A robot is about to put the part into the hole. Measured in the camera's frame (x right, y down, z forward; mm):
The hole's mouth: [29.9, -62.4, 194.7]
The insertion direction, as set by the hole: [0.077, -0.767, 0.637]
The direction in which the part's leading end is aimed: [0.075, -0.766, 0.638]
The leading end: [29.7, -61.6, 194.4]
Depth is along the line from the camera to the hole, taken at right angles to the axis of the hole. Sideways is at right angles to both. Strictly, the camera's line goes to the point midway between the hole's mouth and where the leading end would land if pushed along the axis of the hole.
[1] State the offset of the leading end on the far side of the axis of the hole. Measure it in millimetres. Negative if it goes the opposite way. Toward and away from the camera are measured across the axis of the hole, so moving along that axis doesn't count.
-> 0
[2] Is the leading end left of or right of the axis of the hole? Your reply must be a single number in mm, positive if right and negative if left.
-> 0
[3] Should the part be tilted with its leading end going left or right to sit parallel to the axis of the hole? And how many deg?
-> 0°
